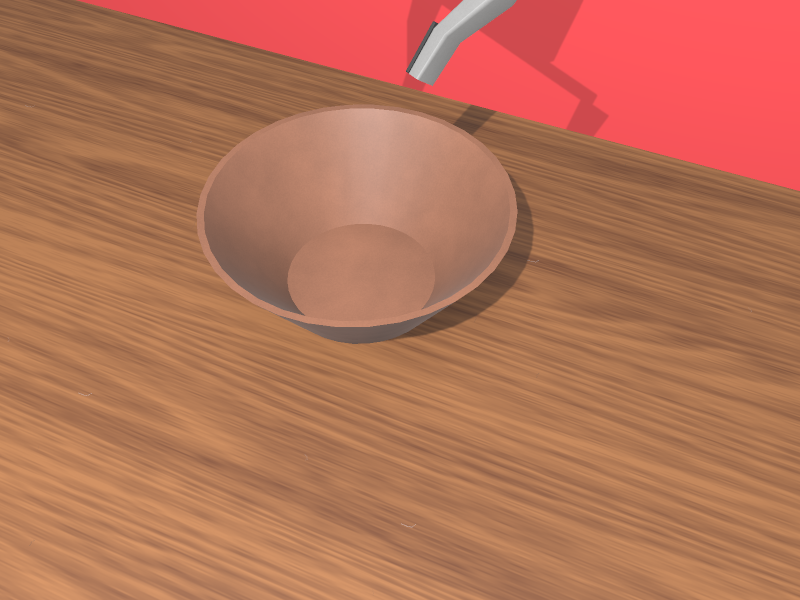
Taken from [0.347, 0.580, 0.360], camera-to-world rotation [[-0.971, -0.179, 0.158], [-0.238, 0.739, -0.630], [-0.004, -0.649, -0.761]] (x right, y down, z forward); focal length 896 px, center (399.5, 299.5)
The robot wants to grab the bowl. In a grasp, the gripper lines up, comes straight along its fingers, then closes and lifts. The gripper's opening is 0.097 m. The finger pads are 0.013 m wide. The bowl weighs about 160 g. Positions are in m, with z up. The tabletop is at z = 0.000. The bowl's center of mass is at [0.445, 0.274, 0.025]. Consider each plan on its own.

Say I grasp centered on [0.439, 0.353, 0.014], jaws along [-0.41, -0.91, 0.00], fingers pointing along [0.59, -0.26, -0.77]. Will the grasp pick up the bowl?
No

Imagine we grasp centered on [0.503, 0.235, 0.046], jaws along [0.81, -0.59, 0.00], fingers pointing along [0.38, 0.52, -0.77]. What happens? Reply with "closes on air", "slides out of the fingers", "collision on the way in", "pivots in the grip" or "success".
pivots in the grip
